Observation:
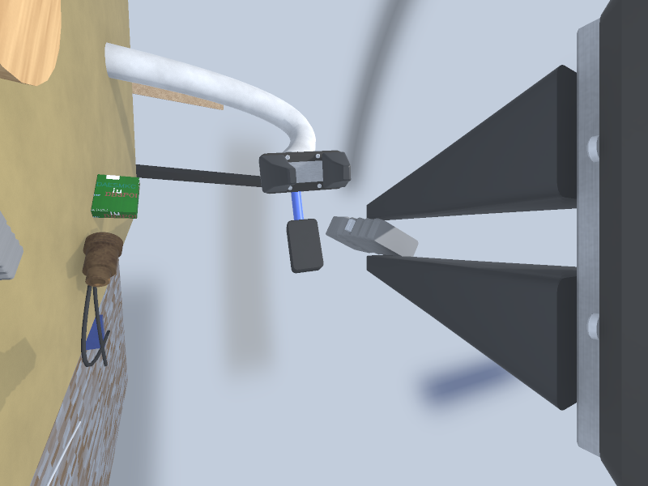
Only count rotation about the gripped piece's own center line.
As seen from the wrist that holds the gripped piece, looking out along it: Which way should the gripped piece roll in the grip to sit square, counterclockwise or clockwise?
counterclockwise
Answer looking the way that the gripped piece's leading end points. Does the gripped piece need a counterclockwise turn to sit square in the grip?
yes
